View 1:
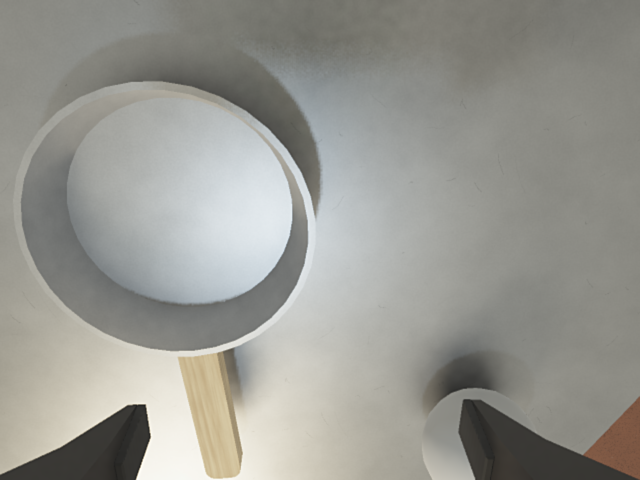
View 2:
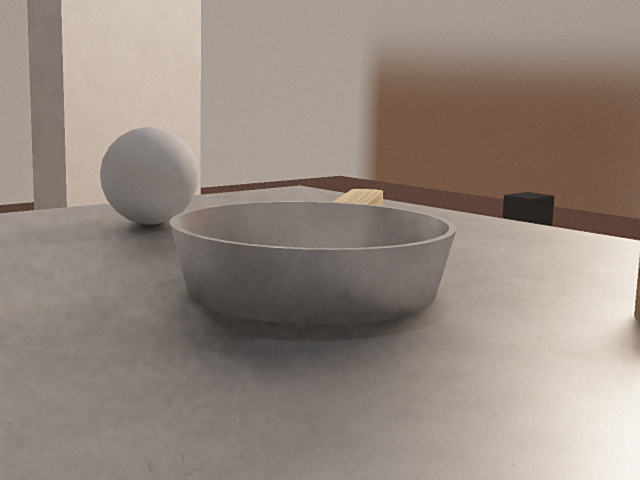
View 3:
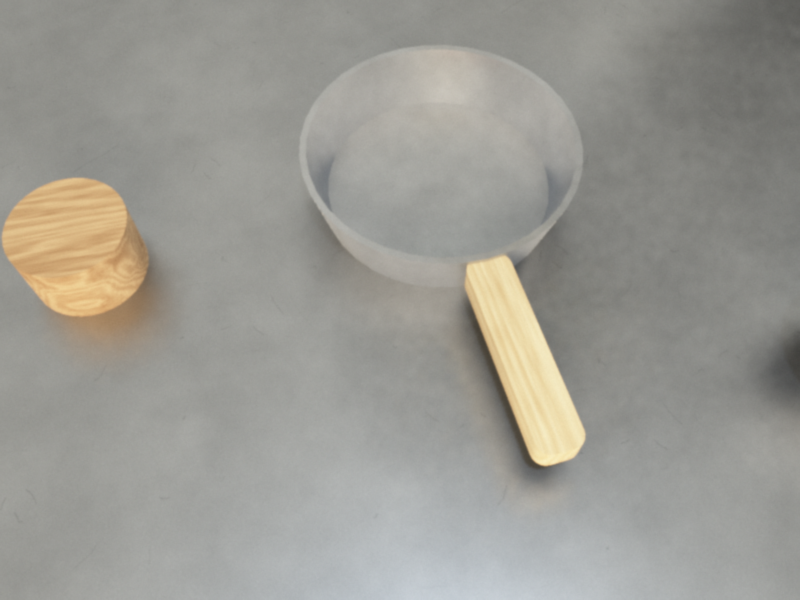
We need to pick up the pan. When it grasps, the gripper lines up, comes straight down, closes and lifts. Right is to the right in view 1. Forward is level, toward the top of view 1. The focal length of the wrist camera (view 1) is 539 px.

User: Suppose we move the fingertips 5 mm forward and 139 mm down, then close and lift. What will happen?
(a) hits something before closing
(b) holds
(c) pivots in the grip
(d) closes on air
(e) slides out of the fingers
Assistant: c
